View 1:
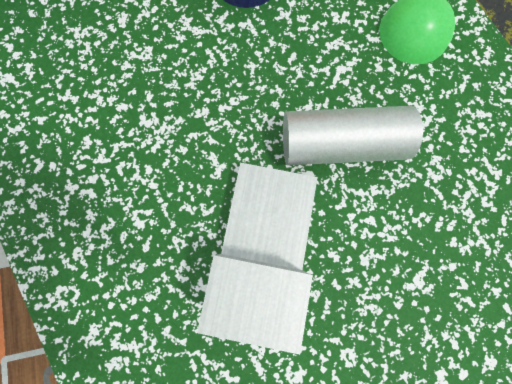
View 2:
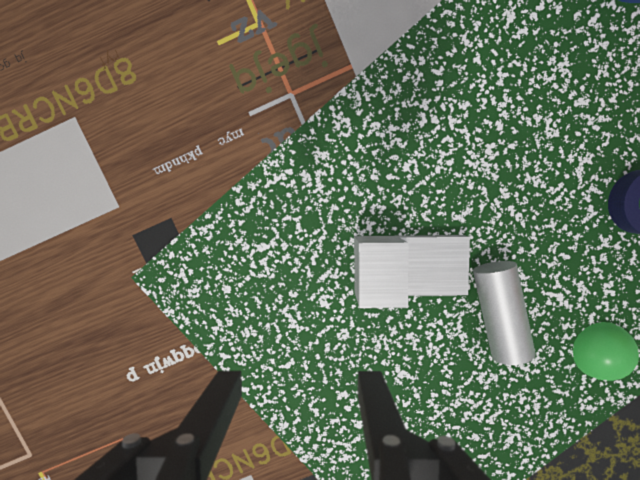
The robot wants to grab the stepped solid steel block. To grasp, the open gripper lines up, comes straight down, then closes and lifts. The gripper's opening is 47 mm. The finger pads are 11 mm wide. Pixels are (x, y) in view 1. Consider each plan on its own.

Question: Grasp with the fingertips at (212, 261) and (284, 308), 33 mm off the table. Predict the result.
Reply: A finger hits the stepped solid steel block on the way in.

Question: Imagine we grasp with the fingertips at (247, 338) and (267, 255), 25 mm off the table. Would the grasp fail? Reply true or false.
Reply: false

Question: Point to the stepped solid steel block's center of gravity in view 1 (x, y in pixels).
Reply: (260, 266)

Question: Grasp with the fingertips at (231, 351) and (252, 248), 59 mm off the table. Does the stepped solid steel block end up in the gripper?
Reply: No

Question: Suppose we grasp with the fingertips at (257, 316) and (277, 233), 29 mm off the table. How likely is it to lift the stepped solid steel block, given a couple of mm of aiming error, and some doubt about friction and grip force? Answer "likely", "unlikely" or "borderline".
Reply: unlikely
